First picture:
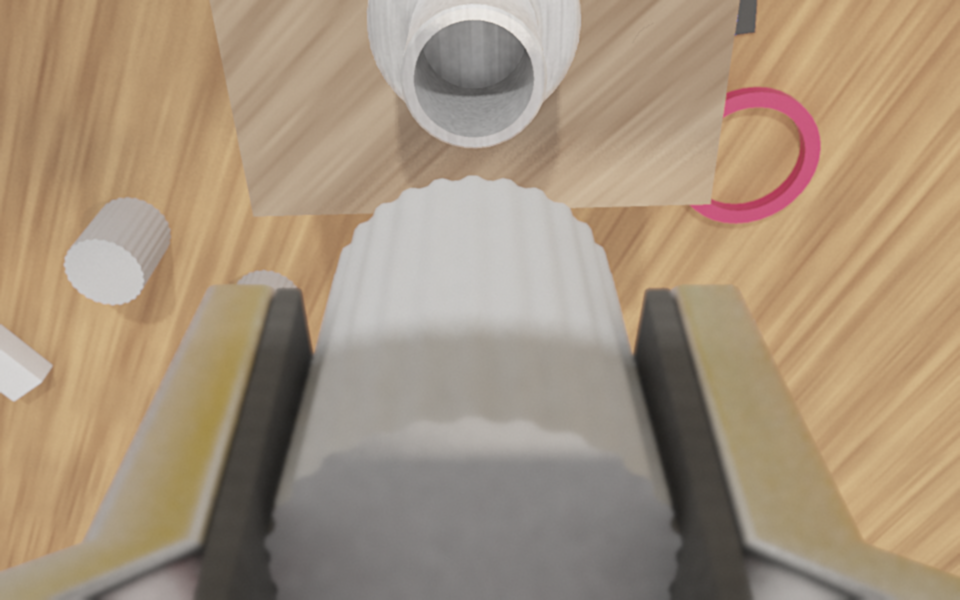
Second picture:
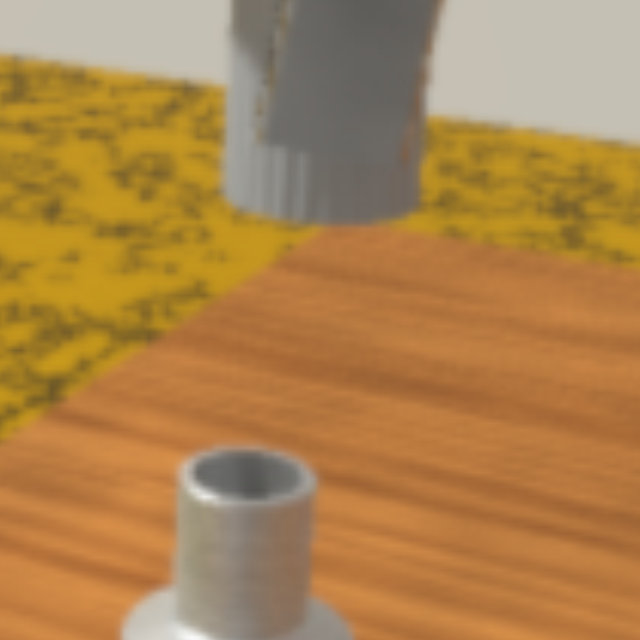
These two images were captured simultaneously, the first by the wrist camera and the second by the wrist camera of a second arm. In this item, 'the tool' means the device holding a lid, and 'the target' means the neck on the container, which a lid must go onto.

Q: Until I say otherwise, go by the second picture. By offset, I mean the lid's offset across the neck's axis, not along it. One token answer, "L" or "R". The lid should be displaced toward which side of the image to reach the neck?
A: L

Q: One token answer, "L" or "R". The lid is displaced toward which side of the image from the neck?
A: R

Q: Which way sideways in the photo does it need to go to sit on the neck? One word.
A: left
